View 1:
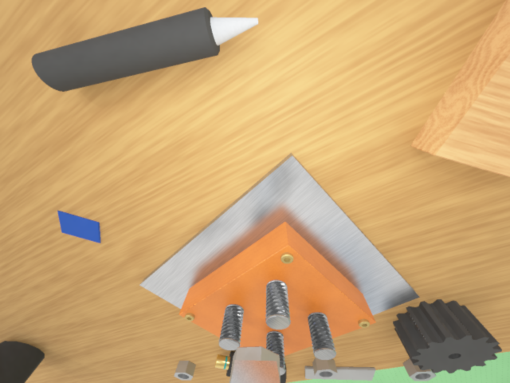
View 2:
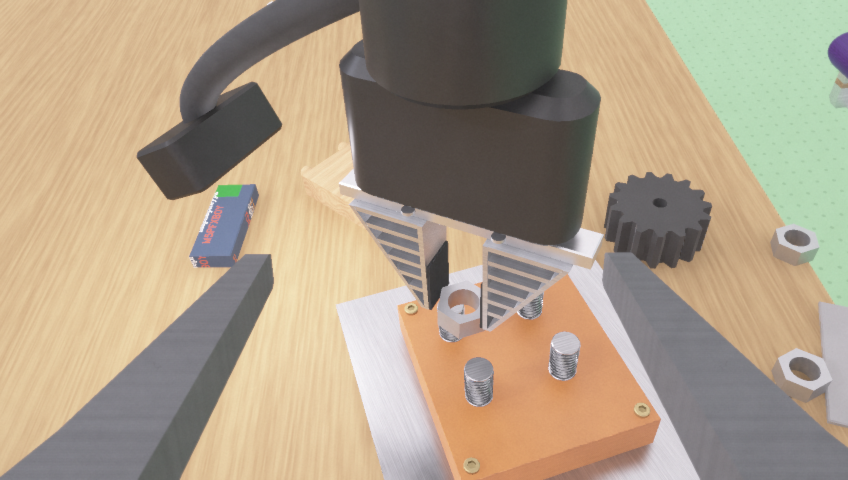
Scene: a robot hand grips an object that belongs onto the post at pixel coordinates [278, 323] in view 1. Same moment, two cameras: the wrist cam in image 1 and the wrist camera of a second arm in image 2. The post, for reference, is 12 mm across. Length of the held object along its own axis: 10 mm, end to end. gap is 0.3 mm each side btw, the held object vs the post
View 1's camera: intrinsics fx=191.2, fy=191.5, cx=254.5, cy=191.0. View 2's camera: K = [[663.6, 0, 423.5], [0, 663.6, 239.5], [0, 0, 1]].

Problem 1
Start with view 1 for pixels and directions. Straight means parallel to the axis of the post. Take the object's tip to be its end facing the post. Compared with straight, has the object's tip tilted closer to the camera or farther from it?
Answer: Closer to the camera.
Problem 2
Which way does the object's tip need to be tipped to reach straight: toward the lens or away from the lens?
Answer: Away from the lens, by 4°.
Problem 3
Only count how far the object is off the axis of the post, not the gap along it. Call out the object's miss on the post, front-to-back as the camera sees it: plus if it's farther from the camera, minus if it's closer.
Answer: +10.4 mm
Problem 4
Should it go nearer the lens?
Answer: Yes
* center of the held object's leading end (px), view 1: (255, 355)
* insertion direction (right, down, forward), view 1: [0.06, -0.47, 0.88]
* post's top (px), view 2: (450, 305)
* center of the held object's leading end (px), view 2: (462, 316)
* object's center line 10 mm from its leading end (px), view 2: (463, 301)
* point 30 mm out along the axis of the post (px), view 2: (447, 256)
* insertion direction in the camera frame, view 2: [0.06, 0.71, 0.70]
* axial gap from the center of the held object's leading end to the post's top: 8.8 mm
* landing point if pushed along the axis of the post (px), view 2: (463, 330)
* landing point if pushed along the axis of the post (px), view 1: (256, 333)
